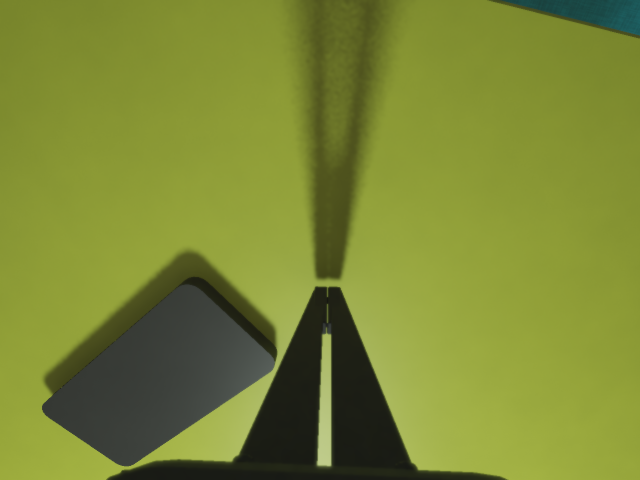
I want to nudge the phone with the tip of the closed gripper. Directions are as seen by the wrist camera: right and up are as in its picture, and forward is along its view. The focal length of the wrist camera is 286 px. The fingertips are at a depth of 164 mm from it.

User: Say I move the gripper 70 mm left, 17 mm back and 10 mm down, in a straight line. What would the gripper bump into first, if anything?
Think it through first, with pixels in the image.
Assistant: Path of the gripper's tip: (327, 291) to (192, 317)
Height above the table: 5 mm to 27 mm
Nothing is in the way.
Answer: Nothing
